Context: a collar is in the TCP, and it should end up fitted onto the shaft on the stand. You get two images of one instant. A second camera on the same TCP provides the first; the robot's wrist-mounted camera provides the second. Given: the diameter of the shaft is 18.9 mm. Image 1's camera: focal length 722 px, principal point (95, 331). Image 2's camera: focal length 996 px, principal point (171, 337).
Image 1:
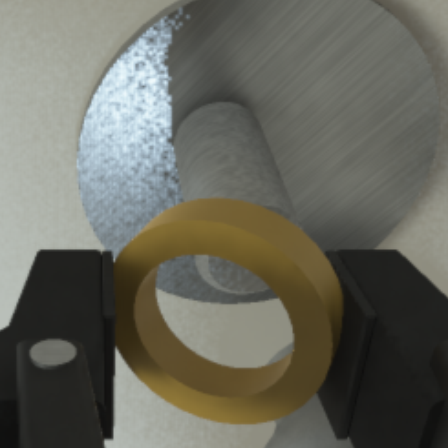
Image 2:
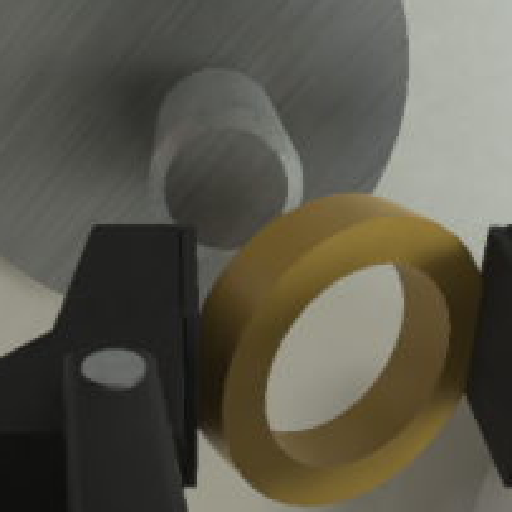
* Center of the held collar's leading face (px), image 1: (228, 302)
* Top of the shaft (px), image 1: (251, 258)
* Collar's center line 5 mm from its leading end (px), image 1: (215, 321)
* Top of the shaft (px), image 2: (226, 190)
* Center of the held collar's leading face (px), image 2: (318, 338)
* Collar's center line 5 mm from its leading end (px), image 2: (347, 359)
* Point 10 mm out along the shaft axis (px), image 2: (229, 211)
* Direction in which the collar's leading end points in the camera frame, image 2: [-0.46, -0.42, 0.78]
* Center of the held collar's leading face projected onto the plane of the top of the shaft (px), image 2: (294, 267)
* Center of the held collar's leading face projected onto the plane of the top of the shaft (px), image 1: (206, 210)

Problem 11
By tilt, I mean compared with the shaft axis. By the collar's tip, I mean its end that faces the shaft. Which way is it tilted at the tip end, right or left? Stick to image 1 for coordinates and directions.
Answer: right

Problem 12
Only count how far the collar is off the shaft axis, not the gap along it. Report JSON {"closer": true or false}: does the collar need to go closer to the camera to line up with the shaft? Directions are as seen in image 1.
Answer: {"closer": false}

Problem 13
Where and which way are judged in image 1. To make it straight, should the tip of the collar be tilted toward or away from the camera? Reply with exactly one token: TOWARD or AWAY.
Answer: TOWARD

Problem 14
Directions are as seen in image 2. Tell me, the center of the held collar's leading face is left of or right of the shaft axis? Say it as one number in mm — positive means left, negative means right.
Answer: -5.7
